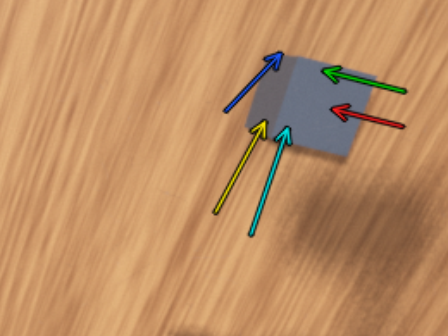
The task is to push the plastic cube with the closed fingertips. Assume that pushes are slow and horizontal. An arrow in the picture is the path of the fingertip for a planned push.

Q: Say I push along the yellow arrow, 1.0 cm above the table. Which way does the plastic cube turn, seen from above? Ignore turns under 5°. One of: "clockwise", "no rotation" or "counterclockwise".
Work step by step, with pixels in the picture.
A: The push goes from [215, 212] to [264, 122].
In the picture, it goes mostly up.
The center of mass is at [305, 103]. Projected to the push's height, it's at [299, 102].
The push's line passes left of the center of mass.
Pushing up, left of the center of mass, turns it clockwise.
Answer: clockwise
